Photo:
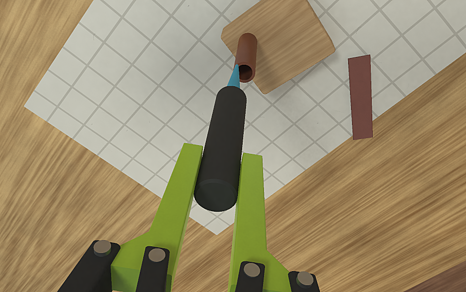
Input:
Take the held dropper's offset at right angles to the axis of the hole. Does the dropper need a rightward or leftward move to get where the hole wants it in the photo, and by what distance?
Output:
Rightward, 5.2 mm

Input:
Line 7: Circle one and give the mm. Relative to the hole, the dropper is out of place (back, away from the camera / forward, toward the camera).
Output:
Forward, toward the camera, 6.3 mm

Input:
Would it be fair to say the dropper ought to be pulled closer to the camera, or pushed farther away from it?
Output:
pushed

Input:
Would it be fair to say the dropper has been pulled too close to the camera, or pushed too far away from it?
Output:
pulled
